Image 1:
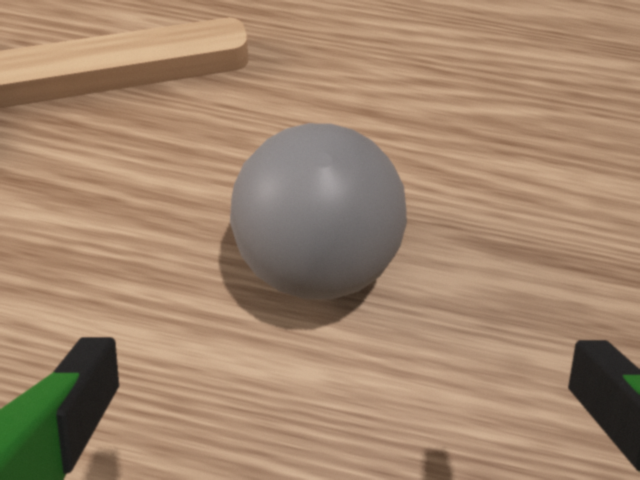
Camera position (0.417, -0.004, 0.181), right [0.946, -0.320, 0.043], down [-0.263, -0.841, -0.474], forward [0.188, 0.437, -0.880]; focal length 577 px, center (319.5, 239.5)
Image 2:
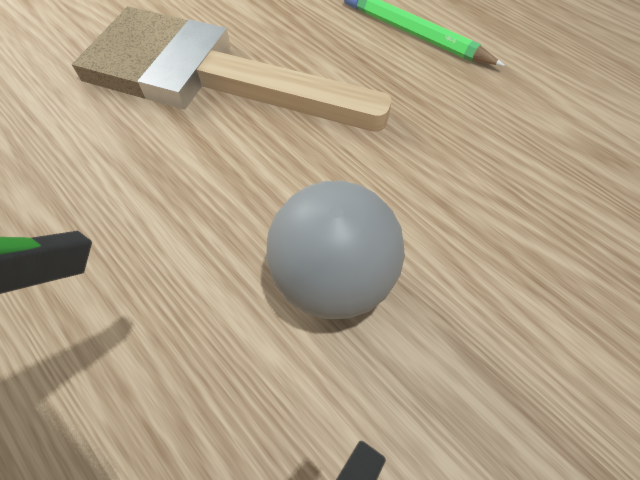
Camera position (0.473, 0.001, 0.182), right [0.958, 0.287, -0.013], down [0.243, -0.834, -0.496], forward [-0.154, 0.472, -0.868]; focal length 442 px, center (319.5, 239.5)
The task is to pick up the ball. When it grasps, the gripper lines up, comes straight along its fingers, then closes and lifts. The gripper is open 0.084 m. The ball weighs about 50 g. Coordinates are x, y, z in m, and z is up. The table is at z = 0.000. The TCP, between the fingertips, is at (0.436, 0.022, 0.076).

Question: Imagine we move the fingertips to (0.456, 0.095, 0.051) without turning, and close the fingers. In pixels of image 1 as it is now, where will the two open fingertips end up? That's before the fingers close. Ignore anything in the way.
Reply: (172, 126) and (465, 133)

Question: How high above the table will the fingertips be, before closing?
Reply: 0.051 m

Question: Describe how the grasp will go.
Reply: It slips out of the fingers as they lift.

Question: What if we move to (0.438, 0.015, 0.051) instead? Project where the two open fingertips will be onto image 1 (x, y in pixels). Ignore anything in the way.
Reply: (166, 422) and (546, 422)

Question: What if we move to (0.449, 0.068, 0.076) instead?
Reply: (143, 150) and (516, 157)
